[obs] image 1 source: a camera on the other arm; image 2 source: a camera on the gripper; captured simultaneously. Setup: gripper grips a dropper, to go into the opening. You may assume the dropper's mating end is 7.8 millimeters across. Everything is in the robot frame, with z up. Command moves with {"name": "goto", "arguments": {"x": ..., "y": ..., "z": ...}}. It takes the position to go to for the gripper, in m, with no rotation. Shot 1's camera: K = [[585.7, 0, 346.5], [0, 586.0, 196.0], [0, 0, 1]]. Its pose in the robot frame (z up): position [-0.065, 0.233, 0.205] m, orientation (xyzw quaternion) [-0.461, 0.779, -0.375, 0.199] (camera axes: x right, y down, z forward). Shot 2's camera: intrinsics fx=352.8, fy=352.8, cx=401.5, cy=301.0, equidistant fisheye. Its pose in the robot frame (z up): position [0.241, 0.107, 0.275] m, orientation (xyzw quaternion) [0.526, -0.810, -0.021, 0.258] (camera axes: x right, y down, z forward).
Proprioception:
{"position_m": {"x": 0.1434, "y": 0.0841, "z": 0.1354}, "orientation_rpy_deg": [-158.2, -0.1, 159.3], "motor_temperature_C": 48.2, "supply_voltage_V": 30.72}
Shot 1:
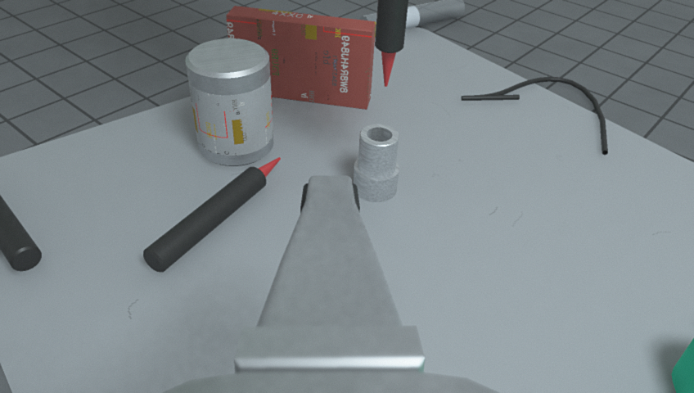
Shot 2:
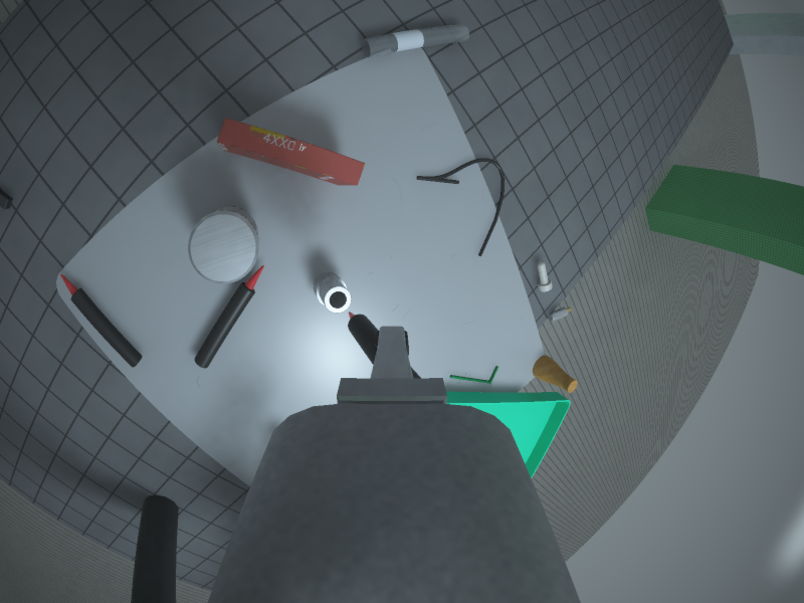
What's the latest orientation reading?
[-158.2, -0.1, 159.3]
